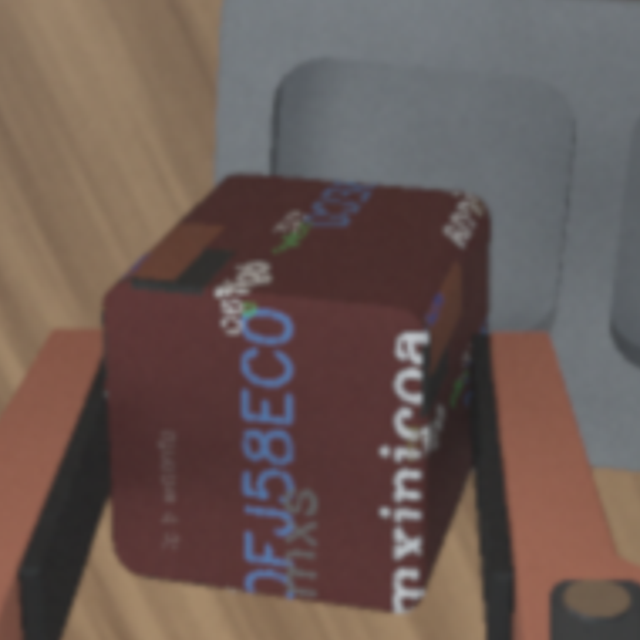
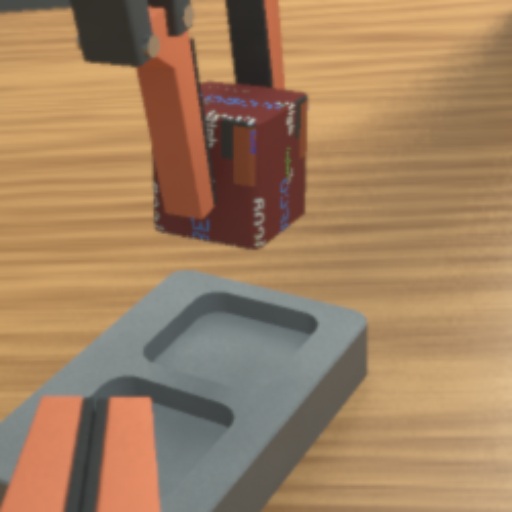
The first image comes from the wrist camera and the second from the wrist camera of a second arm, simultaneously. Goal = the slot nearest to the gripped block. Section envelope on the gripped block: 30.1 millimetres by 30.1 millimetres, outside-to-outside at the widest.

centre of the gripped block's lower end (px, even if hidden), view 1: [351, 312]
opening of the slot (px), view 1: [416, 210]
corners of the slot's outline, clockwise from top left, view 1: [275, 52], [581, 81], [551, 362], [261, 332]
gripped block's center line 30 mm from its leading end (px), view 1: [268, 441]
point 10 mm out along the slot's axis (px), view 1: [409, 239]
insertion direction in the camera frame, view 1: [0.09, -0.29, 0.95]
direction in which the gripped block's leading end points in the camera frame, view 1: [0.23, -0.27, 0.93]
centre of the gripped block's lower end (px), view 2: [230, 221]
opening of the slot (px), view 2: [230, 337]
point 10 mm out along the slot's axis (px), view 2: [228, 305]
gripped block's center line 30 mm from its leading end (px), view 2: [230, 107]
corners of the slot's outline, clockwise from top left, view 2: [132, 356], [207, 287], [327, 317], [258, 395]
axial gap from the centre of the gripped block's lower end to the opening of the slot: 32.8 mm
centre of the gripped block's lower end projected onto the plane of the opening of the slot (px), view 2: [239, 328]
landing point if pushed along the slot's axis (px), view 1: [381, 206]
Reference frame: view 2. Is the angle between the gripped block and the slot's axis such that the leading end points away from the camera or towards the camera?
towards
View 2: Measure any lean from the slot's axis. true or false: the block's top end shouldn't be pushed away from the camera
true
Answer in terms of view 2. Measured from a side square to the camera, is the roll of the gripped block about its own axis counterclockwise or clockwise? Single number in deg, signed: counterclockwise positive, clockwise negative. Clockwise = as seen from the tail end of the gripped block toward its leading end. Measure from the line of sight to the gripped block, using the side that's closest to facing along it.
-27
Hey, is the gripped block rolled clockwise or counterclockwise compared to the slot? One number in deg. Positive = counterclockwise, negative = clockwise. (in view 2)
4
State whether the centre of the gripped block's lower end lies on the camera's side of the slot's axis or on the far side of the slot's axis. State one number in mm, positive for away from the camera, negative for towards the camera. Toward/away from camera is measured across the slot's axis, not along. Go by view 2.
3.6
